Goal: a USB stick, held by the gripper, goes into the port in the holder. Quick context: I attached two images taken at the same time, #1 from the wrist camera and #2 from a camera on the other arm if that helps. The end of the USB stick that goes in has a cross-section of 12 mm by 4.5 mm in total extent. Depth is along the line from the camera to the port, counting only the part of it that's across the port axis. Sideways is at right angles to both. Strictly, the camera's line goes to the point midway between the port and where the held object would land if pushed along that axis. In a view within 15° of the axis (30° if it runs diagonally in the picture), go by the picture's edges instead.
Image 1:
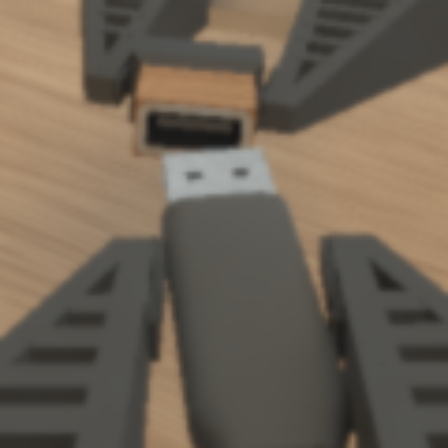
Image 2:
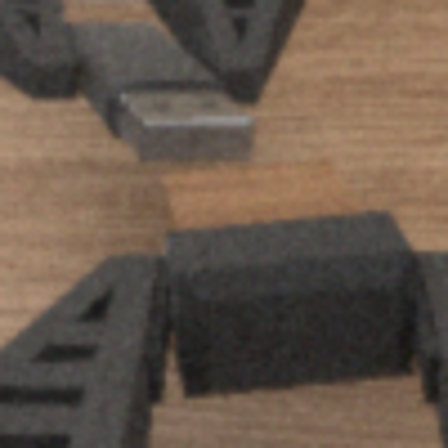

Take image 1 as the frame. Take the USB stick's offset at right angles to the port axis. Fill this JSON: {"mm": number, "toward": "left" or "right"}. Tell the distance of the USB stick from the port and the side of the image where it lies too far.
{"mm": 2.5, "toward": "right"}

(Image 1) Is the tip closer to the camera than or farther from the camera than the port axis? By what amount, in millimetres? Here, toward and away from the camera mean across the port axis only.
closer, 1.2 mm

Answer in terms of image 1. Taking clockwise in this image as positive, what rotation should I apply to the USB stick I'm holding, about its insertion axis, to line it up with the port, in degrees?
+7°

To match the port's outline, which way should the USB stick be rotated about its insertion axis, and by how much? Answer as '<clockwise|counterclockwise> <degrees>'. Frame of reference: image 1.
clockwise 7

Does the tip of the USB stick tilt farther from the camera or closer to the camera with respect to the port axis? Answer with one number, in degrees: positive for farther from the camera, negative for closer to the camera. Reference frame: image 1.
-5

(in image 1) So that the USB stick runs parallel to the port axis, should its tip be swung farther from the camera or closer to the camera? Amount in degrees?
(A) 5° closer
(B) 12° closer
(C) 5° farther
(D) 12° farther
C

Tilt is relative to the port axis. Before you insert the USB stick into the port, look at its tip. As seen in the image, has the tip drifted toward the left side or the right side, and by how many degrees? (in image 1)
The left side, 7 degrees

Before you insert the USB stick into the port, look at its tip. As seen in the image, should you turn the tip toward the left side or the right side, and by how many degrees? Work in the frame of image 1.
The right side, 7 degrees
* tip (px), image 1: (212, 167)
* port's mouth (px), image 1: (193, 132)
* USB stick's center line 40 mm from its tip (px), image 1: (263, 391)
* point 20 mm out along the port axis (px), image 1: (189, 198)
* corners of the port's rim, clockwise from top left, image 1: (146, 109), (243, 118), (240, 155), (143, 146)
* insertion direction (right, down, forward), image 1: [0.09, -0.27, 0.96]
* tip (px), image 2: (199, 141)
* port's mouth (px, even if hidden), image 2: (247, 206)
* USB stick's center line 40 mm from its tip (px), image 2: (116, 56)
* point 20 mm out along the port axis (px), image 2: (213, 128)
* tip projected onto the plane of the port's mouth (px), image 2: (220, 196)
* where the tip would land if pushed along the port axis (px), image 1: (213, 124)

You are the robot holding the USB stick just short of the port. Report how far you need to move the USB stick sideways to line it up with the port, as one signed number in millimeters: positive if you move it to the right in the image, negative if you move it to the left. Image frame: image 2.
+1.9 mm

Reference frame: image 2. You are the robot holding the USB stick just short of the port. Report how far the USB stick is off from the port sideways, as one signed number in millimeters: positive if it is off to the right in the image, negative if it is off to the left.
-1.9 mm
